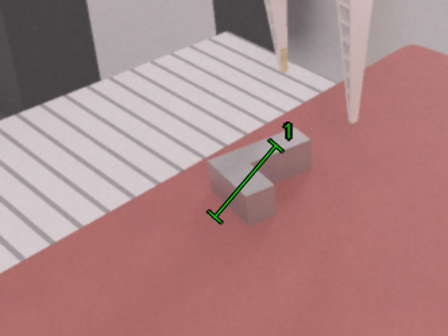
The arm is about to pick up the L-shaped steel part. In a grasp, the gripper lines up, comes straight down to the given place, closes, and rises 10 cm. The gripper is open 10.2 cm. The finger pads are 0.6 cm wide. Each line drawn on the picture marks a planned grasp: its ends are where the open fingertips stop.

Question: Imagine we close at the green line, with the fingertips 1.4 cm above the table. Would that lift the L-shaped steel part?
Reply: No.
